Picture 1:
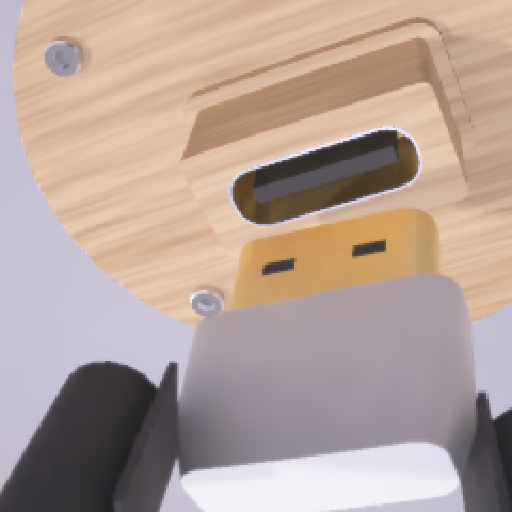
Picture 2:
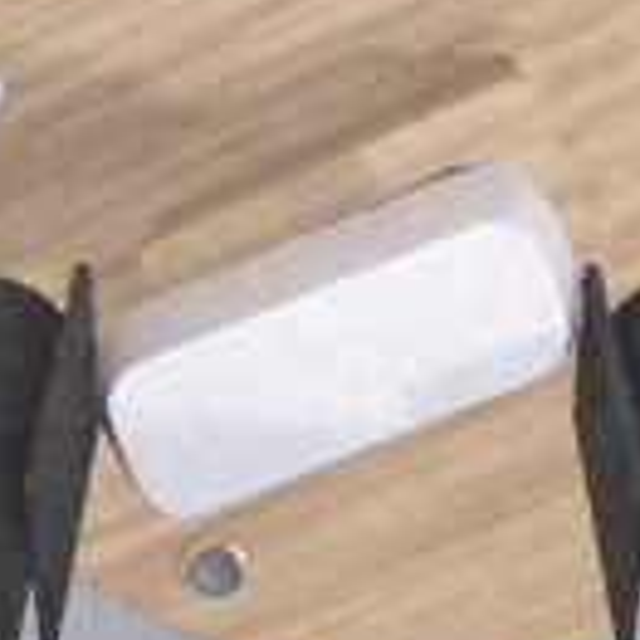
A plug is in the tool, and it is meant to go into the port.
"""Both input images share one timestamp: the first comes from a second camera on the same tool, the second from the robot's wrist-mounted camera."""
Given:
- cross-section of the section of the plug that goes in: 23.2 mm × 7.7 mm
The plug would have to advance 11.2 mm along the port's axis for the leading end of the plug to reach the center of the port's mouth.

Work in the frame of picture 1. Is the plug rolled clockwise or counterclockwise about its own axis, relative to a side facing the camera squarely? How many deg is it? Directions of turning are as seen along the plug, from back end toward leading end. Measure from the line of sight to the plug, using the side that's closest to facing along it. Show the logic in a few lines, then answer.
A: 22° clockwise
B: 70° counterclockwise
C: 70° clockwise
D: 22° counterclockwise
Across its leading end, its midline runs from (244,266) to (437,226)
Square to the camera, that would run from (236,237) to (439,256)
So it's rolled about 22° counterclockwise
Answer: D
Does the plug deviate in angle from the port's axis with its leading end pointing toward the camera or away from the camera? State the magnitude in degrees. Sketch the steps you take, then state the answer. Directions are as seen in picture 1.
If it were straight, the plug would be seen about 37° from end-on
It's seen about 43° from end-on
Its back end leans 43 - 37 = 6° away from the camera, so its leading end points toward the camera
Answer: Toward, 6°
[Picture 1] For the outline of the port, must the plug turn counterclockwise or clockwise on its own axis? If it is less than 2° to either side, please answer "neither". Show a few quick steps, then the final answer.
Across its leading end, its midline runs from (244,266) to (437,226)
Matched to the port, that would run from (246,269) to (436,223)
So it's rolled about 3° clockwise
Answer: Counterclockwise
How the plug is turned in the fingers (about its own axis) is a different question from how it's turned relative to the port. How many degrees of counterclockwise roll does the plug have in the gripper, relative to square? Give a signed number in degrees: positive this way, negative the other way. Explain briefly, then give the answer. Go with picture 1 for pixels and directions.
Across its leading end, its midline runs from (244,266) to (437,226)
Square in the fingers, that would run from (236,237) to (439,256)
So it's rolled about 23° counterclockwise
Answer: 23
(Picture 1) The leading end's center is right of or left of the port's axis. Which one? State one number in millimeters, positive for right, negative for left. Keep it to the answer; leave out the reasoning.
2.3
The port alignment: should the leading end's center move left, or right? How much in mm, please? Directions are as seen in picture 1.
Left, 2.3 mm
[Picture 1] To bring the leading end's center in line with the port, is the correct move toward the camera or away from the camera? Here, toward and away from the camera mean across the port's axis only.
Toward
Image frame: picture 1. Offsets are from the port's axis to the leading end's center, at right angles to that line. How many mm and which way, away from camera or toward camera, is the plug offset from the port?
1.8 mm away from the camera.
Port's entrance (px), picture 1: (323,178)
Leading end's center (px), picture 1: (338,247)
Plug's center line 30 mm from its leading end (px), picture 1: (318,472)
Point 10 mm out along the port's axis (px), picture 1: (319,226)
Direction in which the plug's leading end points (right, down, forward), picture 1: [0.05, -0.68, 0.73]
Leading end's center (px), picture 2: (340,276)
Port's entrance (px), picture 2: (373,262)
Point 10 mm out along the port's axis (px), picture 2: (372,297)
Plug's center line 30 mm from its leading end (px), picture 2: (338,365)
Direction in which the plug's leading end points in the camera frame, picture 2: [0.00, -0.14, 0.99]
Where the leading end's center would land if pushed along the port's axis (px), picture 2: (343,239)
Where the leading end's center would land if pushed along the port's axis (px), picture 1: (341,192)
